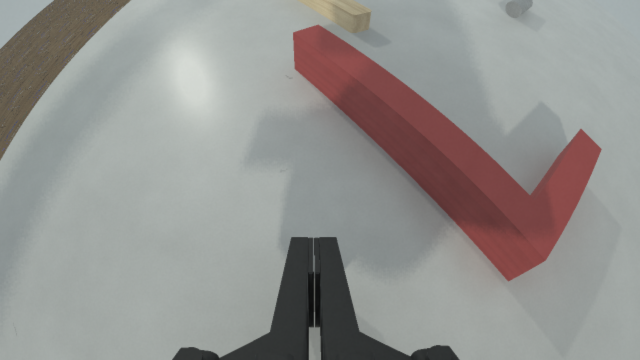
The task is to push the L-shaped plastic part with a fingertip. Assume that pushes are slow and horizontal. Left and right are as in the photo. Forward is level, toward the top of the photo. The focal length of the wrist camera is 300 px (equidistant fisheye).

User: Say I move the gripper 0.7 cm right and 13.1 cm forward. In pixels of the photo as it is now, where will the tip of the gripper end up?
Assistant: [328, 42]

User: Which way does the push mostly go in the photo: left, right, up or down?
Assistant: up

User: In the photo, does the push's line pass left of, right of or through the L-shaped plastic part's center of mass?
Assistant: Left of it

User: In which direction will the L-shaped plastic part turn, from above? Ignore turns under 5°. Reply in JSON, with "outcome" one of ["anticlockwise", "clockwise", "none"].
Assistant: {"outcome": "clockwise"}
